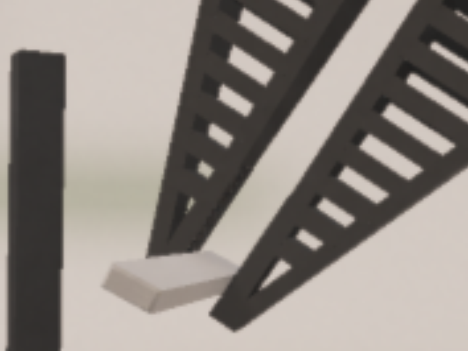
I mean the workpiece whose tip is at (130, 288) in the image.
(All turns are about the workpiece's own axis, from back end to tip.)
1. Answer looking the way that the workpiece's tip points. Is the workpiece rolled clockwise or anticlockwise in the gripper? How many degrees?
clockwise, 6.2°
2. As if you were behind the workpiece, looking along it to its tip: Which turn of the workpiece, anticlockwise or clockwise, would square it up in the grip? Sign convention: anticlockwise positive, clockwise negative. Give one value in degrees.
6.2
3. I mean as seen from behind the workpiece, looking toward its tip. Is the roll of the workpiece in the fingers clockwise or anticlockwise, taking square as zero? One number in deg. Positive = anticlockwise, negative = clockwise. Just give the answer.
-6.2
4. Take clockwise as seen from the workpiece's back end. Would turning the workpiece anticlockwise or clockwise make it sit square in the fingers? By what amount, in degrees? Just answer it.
anticlockwise, 6.2°
